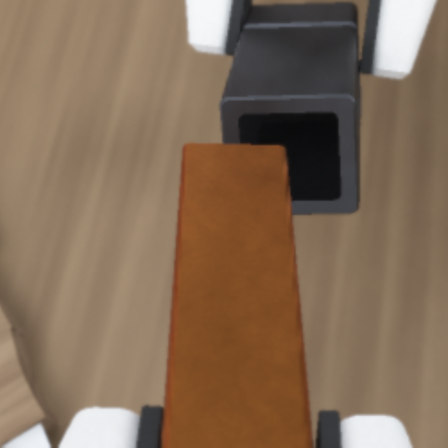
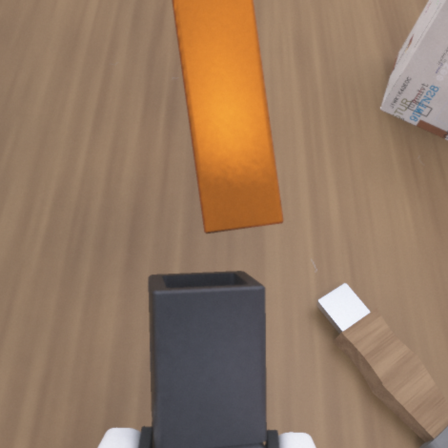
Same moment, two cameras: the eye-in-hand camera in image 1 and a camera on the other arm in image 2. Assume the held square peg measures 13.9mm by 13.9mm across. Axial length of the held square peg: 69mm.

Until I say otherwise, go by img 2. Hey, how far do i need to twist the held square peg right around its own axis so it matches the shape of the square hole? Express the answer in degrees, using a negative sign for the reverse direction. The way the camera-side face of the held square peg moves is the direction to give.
7
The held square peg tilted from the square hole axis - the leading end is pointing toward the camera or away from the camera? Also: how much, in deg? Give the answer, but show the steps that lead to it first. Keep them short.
Leading end at (242, 228)
30 mm back along its center line: (219, 64)
If it were straight, that would be at (240, 61)
The difference has a component of 2.1 px away from the camera
At about 1.17 px/mm, that's 2.1 / 1.17 = 1.8 mm
Its back end leans asin(1.8 / 30) = 3° that way, so its leading end points toward the camera
Answer: 3° toward
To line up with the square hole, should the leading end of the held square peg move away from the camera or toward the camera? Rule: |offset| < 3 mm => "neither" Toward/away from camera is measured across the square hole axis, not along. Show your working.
Img 2: leading end at (242, 228), square hole at (203, 279)
Img 1: leading end at (232, 186), square hole at (290, 157)
Let g be the gap along the axis, d the offset away from img 2's camera, and s the offset to the right in img 2
s ≈ 7.3 mm
In img 2 it looks 9.3 mm out along the axis: 0.99 g + 0.16 d - 0.01 s = 9.3
In img 1 it looks 4.9 mm out along the axis: 0.47 g + 0.88 d + 0.02 s = 4.9
Solving: g = 9.4 mm, d = 0.4 mm
Answer: neither
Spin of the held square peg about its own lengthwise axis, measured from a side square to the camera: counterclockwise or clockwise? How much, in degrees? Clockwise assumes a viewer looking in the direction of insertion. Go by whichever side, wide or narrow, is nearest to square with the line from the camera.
3° counterclockwise
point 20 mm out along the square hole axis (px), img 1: (280, 232)
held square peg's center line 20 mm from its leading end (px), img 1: (233, 280)
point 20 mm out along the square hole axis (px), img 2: (201, 170)
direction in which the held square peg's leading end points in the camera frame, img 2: [0.14, 0.99, 0.02]
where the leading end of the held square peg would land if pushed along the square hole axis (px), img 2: (243, 278)
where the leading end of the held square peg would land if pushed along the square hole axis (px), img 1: (239, 154)
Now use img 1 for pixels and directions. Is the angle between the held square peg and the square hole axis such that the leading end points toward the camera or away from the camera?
toward
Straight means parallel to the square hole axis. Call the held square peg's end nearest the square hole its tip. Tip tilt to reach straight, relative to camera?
3° away from the camera.
